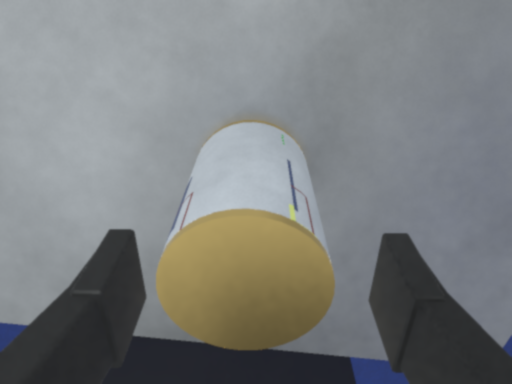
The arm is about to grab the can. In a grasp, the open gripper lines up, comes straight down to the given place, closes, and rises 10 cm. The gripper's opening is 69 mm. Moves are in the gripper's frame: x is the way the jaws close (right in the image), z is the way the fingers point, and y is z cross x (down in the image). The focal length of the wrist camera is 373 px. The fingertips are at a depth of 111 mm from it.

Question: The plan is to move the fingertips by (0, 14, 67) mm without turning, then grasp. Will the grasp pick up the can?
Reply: No.

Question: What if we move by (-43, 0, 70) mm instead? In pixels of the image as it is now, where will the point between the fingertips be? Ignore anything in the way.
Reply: (165, 164)
